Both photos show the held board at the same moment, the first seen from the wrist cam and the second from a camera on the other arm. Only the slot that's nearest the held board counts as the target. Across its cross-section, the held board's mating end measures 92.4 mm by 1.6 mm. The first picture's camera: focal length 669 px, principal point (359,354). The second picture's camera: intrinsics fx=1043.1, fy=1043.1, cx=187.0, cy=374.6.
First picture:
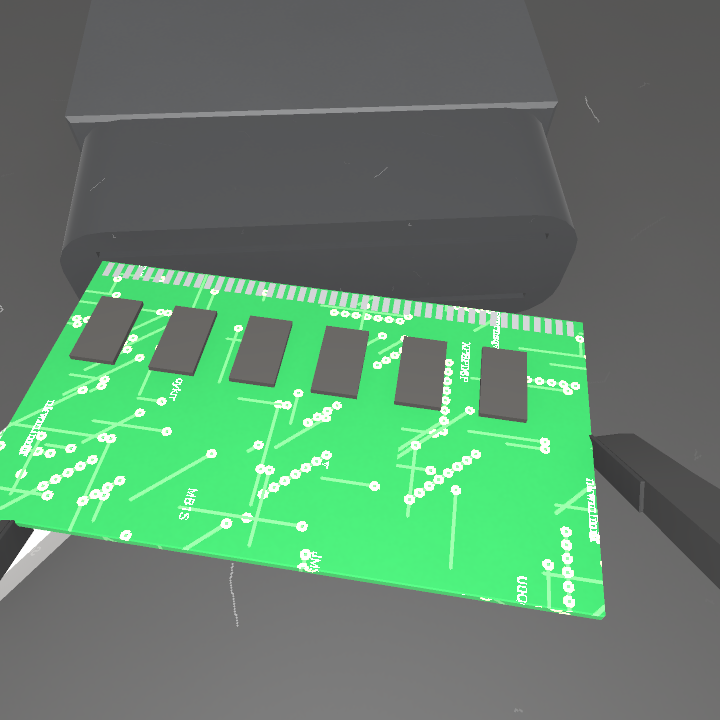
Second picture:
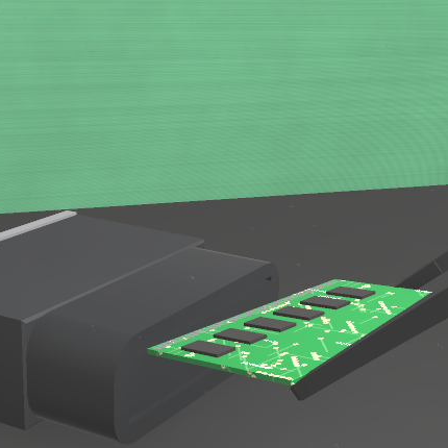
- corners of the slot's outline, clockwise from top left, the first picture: (106,251), (539,233), (537,239), (108,257)
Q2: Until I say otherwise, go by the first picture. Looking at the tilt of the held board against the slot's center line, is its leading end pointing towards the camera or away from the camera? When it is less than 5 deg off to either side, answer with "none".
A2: away
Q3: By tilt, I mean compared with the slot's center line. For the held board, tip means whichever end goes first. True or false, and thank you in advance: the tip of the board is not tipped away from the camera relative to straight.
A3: False
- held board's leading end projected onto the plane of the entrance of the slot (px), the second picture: (210,304)
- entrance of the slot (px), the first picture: (326,245)
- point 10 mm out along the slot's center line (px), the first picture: (329,284)
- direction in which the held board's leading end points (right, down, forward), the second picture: [-0.72, -0.17, 0.67]
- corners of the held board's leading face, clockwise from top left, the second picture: (152,346), (330,280), (330,285), (152,351)
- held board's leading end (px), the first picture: (336,293)
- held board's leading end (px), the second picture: (249,313)
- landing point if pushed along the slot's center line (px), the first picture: (332,235)
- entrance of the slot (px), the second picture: (208,313)
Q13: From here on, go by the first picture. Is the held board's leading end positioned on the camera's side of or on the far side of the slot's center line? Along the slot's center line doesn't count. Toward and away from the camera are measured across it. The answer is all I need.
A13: camera's side
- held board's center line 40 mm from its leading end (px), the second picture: (351,330)
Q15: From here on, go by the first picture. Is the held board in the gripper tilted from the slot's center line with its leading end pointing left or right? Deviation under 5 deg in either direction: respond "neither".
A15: right
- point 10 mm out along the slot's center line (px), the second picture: (235,320)
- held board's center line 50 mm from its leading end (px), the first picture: (276,538)
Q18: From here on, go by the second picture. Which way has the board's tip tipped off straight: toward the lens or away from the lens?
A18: Away from the lens, by 15°.
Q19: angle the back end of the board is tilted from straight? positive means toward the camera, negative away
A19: +15°
